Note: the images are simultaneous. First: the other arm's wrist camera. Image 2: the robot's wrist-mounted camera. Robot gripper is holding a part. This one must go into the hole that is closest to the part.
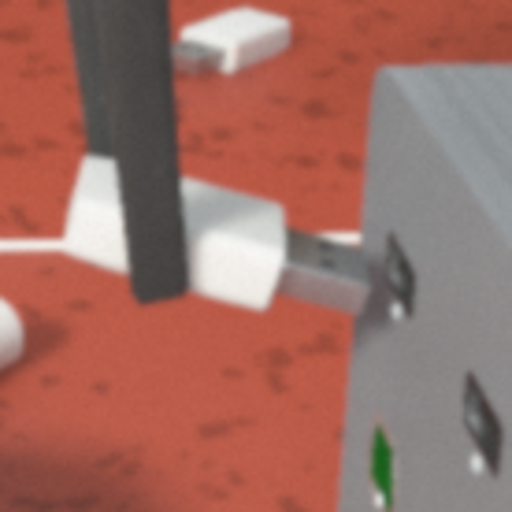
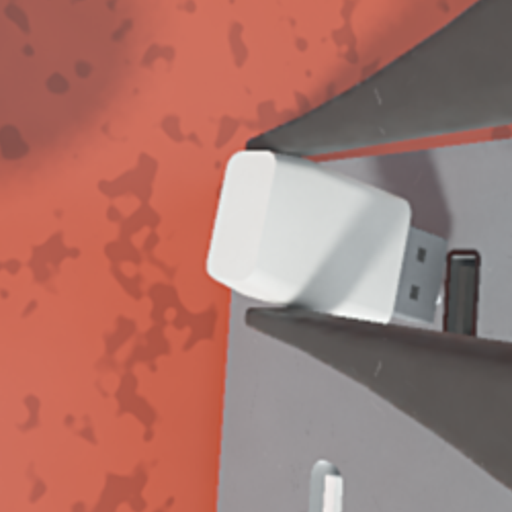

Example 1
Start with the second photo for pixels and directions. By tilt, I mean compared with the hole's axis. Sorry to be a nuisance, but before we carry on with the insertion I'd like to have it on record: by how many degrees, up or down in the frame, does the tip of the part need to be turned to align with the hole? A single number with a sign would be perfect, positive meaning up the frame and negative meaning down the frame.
+9°

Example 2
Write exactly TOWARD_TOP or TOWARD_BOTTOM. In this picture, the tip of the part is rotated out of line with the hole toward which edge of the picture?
TOWARD_BOTTOM

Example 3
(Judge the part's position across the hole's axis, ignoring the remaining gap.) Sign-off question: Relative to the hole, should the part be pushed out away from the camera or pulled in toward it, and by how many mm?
In toward the camera, 2.0 mm

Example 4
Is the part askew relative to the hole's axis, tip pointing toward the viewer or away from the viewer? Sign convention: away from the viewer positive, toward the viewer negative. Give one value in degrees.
+14

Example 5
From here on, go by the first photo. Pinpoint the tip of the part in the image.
[363, 281]

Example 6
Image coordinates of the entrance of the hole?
[400, 275]

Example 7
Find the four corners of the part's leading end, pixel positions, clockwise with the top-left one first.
[365, 247], [372, 287], [361, 317], [354, 277]

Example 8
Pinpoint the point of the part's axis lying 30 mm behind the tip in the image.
[139, 220]

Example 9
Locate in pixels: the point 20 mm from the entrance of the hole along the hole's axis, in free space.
[247, 279]

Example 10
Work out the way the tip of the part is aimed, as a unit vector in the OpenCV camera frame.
[0.95, 0.27, 0.18]

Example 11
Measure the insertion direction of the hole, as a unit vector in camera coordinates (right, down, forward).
[0.97, -0.02, 0.23]

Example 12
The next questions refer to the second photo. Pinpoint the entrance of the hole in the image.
[461, 300]

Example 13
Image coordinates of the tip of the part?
[428, 281]

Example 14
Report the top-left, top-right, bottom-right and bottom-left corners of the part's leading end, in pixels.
[422, 238], [449, 240], [434, 324], [407, 321]

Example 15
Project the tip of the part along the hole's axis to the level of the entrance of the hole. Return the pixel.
[452, 283]

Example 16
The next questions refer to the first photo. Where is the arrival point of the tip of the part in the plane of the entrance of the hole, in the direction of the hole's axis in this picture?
[395, 281]

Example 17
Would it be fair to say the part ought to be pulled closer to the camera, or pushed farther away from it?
pulled
